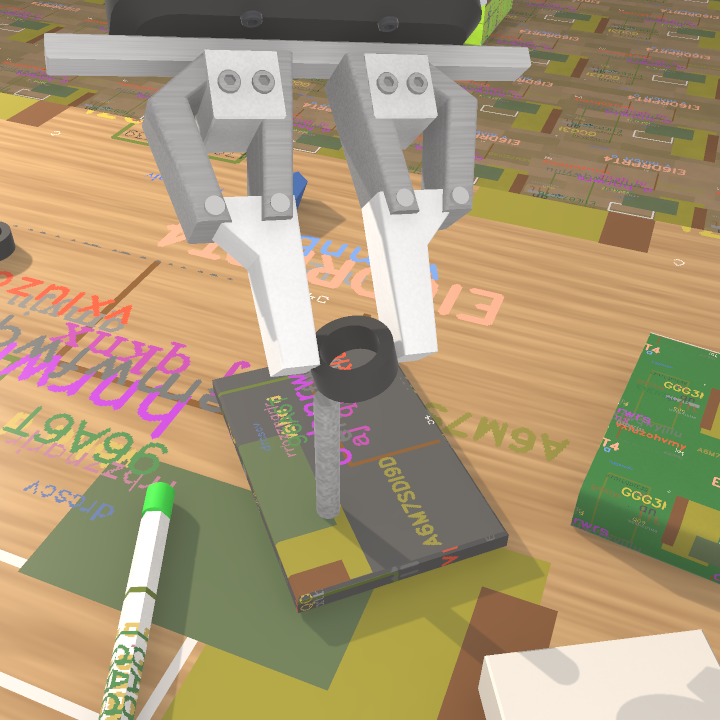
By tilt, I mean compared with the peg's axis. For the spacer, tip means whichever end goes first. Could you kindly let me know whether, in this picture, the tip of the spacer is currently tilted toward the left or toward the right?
The tip is tilted toward the right.
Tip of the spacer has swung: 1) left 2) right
2
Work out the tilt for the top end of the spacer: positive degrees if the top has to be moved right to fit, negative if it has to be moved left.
+10.8°
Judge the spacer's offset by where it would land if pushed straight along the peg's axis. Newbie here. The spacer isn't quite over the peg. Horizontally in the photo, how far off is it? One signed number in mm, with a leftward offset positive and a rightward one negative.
-7.3 mm
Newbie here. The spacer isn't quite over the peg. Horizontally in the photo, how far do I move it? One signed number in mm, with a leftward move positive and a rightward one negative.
+7.3 mm
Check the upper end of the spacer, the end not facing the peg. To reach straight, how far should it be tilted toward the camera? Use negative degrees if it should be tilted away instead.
-7.2°
